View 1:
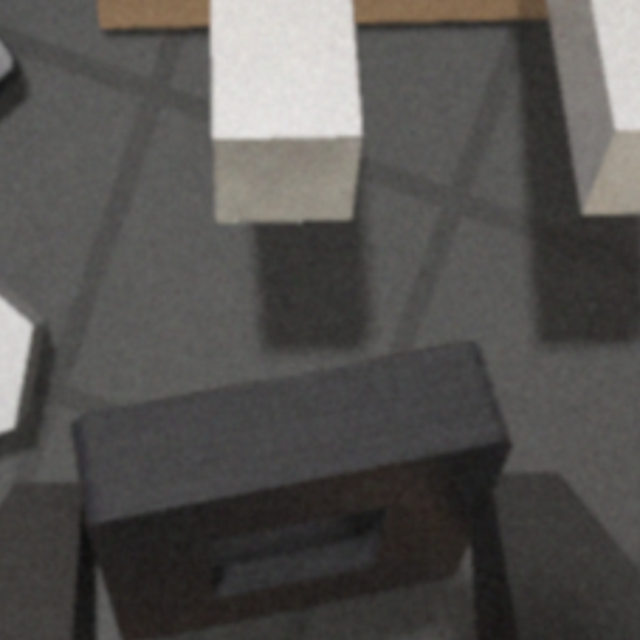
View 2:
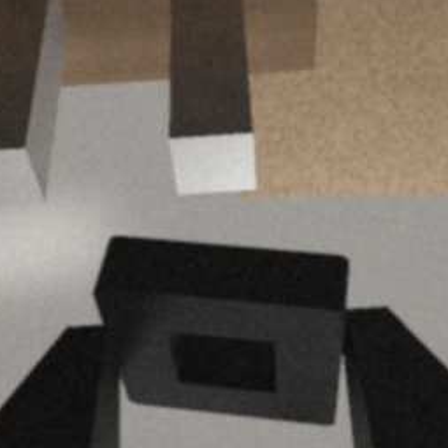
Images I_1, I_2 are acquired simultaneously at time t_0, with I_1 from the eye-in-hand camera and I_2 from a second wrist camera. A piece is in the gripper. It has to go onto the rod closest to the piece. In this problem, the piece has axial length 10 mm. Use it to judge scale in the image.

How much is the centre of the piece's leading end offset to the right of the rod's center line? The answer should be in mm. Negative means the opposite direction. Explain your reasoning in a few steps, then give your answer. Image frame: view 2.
Leading end at (233, 310), rod at (214, 165)
Gap along the axis ≈ 31.8 mm
Pushed straight on, it lands at (226, 163)
Its miss has a component of 12.5 px to the right
Scale that way ≈ 5.49 px/mm
Offset = 12.5 / 5.49 = 2.3 mm
Answer: 2.3

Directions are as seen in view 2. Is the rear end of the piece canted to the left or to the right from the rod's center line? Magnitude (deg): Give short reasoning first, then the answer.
Leading end at (233, 310)
10 mm back along its center line: (223, 366)
If it were straight, that would be at (236, 366)
The difference has a component of 12.5 px to the left
At about 6.64 px/mm, that's 12.5 / 6.64 = 1.9 mm
Its rear end leans asin(1.9 / 10) = 11° that way, so its leading end points to the right
Answer: 11° left
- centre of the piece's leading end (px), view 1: (273, 460)
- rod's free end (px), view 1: (285, 181)
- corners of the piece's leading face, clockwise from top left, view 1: (66, 415), (482, 335), (430, 493), (107, 558)
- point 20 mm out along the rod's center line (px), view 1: (292, 348)
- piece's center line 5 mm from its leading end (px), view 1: (285, 508)
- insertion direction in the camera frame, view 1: [-0.02, -0.89, 0.45]
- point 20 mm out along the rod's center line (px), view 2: (217, 252)
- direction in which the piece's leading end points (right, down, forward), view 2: [0.14, -0.78, 0.60]
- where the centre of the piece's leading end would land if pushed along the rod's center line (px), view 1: (263, 182)
